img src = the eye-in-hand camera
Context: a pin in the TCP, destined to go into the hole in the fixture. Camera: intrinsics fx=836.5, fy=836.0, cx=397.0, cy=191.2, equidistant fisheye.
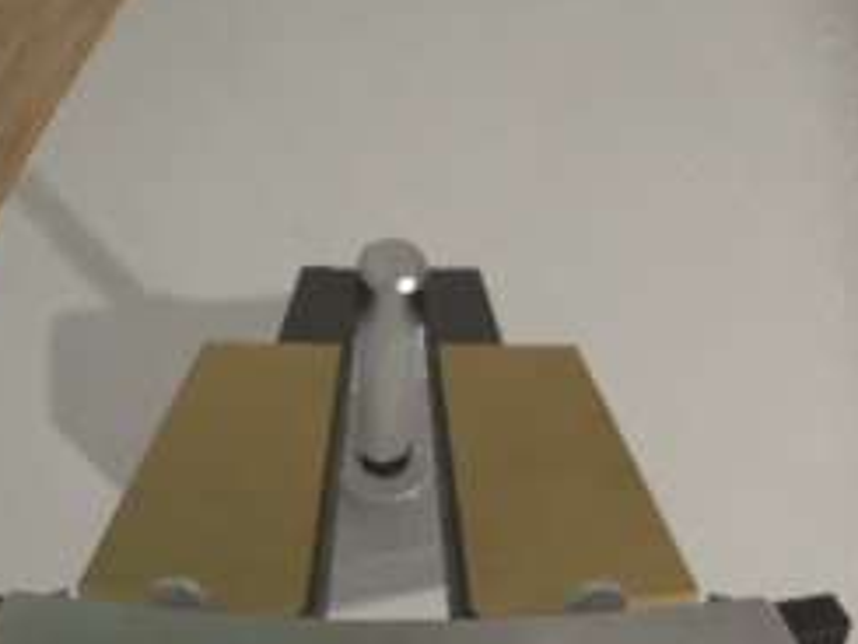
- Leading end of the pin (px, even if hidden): (382, 441)
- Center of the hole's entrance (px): (382, 451)
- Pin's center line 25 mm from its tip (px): (385, 393)
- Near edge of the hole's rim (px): (383, 475)
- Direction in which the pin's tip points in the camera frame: [-0.04, 0.69, 0.72]
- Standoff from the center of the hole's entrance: 6.6 mm
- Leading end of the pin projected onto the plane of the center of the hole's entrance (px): (382, 451)
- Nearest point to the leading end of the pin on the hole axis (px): (382, 441)
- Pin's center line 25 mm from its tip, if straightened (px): (382, 397)
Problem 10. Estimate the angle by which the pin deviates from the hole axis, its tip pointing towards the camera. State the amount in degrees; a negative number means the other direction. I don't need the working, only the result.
2.5
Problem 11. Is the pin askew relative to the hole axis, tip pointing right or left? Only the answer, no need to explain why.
Left
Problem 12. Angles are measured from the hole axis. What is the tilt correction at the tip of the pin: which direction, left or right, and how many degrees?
Right, 1.7°
